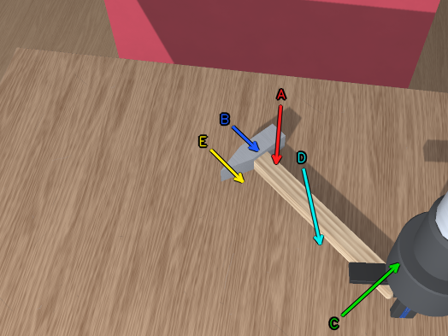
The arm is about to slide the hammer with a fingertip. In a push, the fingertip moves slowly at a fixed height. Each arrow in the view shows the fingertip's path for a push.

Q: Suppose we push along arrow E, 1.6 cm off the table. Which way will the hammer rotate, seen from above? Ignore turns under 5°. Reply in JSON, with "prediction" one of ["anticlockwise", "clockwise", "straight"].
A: {"prediction": "anticlockwise"}
